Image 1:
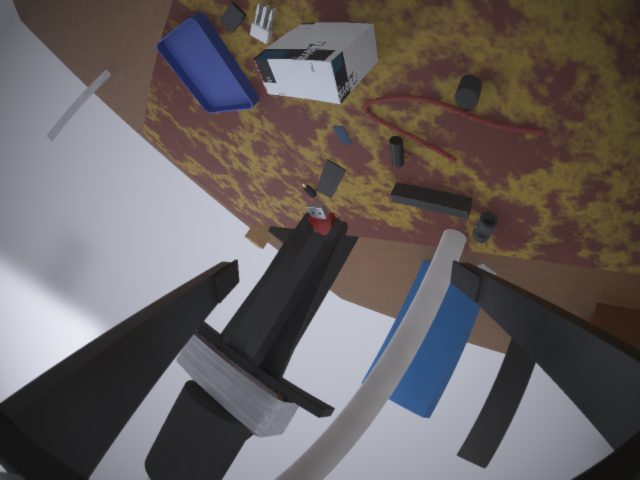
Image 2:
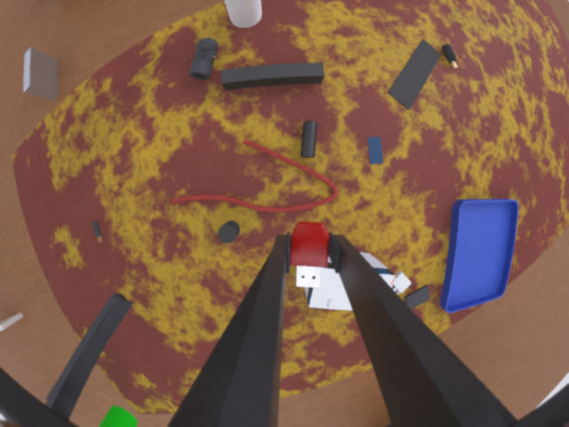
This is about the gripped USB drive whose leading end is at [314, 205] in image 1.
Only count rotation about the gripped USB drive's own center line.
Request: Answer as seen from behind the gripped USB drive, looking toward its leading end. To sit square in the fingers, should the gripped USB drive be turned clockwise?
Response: no
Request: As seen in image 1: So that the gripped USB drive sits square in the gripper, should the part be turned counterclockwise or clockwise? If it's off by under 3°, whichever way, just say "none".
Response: clockwise
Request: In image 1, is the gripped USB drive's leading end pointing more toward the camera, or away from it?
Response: toward
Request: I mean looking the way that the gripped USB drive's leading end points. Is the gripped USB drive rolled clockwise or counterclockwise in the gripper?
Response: clockwise
